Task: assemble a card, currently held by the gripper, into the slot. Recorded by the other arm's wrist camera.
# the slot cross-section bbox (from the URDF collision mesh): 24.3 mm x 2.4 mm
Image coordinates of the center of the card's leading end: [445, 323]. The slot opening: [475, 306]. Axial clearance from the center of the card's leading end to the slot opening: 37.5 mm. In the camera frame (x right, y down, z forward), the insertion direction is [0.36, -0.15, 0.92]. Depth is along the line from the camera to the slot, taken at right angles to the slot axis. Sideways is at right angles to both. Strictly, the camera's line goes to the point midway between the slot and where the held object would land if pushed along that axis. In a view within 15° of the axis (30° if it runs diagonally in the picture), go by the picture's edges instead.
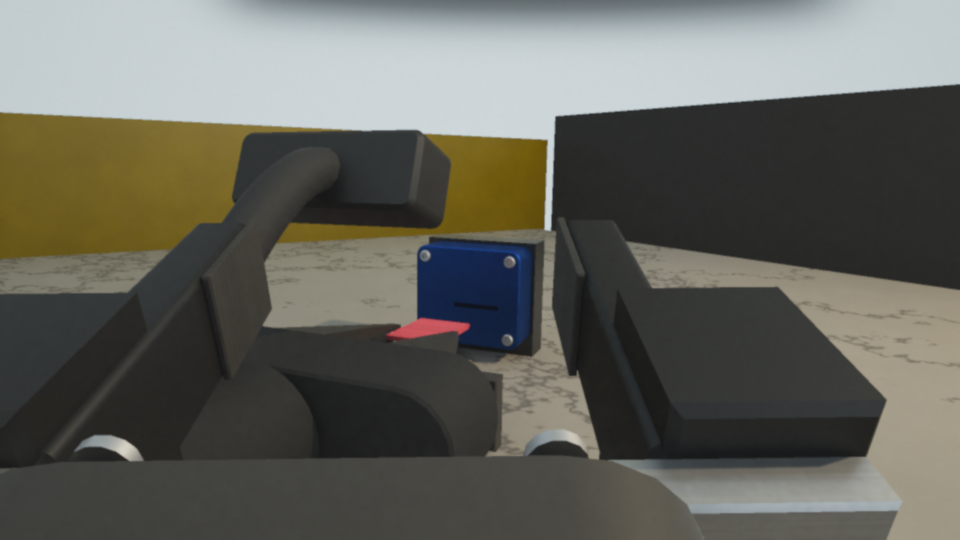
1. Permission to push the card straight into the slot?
Yes. It's lined up and straight, so guide it straight in.
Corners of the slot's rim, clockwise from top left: [453, 301], [498, 306], [498, 311], [453, 306]
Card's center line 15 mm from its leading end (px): [430, 330]
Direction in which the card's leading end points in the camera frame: [0.37, -0.15, 0.92]
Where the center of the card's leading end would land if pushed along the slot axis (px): [475, 306]
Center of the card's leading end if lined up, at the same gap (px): [445, 323]
